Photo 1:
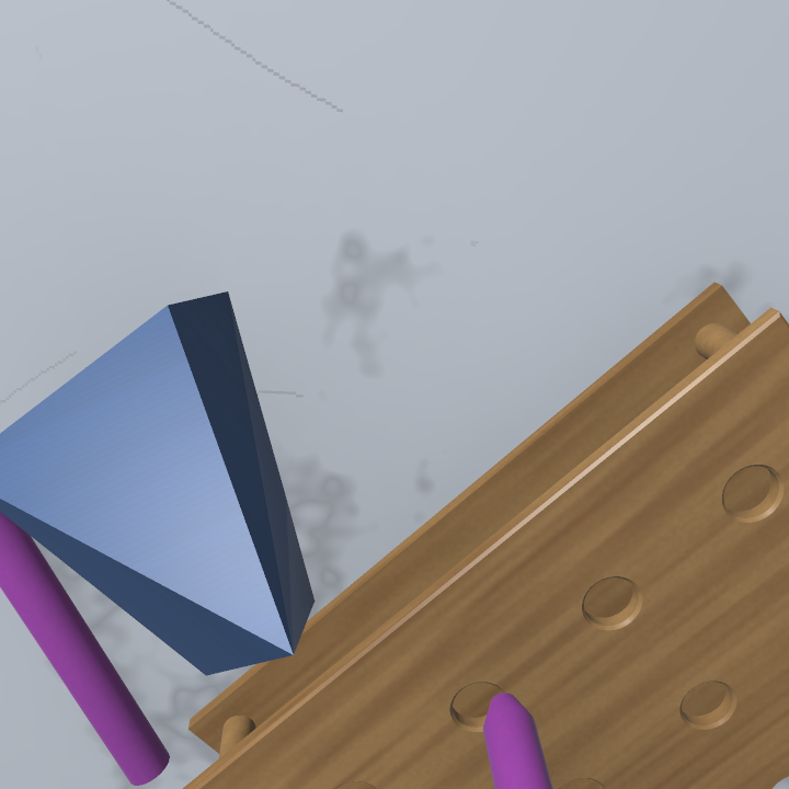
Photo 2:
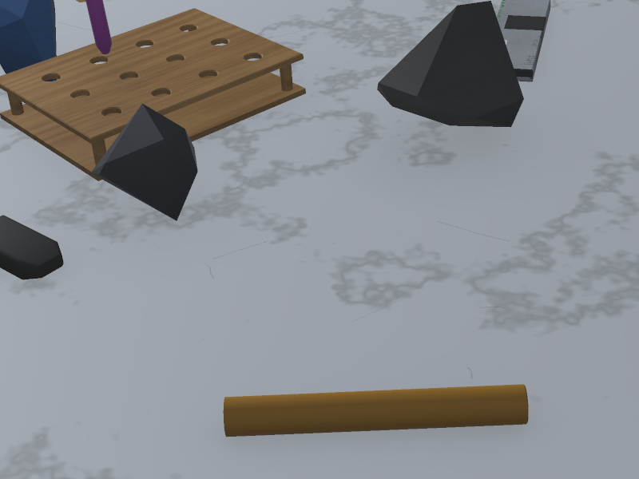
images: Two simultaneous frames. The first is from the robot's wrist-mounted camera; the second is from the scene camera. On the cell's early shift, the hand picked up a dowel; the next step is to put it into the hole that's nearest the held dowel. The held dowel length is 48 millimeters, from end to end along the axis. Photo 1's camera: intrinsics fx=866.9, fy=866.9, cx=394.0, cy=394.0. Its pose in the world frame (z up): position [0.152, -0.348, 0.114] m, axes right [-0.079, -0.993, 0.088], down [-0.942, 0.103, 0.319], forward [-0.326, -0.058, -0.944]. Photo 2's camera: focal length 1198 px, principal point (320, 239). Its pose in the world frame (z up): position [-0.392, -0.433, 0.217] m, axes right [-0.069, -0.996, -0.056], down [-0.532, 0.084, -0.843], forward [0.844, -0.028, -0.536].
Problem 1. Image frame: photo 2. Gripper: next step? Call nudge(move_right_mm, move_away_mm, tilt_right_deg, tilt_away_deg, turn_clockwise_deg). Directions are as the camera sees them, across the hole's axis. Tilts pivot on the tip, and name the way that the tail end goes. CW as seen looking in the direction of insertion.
nudge(-3.1, -1.8, 3, 8, 0)
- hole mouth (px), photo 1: (479, 707)
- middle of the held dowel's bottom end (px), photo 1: (503, 702)
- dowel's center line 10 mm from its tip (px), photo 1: (518, 765)
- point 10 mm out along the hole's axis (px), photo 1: (494, 760)
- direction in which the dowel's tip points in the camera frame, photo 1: [-0.07, -0.45, 0.89]
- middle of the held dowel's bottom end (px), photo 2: (105, 52)
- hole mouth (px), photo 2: (99, 60)
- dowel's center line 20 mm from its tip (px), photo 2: (96, 9)
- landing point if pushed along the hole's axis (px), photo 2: (106, 57)
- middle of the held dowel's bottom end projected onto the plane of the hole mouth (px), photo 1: (499, 691)
